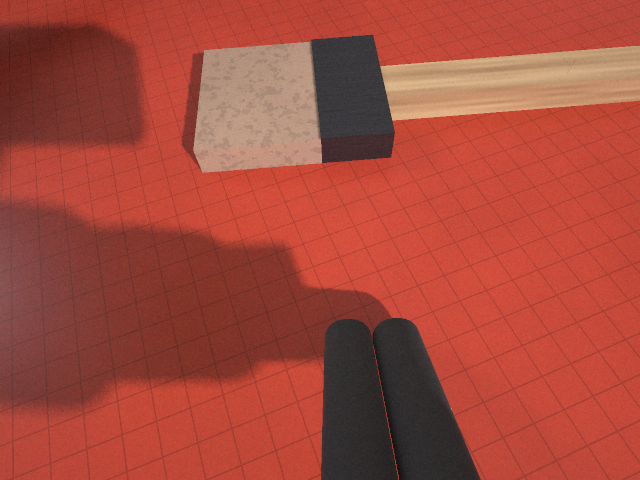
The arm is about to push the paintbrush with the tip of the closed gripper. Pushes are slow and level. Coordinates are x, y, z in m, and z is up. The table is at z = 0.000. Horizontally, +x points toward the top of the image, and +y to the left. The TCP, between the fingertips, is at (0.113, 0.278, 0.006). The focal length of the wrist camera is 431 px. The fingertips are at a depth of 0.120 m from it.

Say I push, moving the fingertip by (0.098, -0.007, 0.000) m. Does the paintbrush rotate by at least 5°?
No
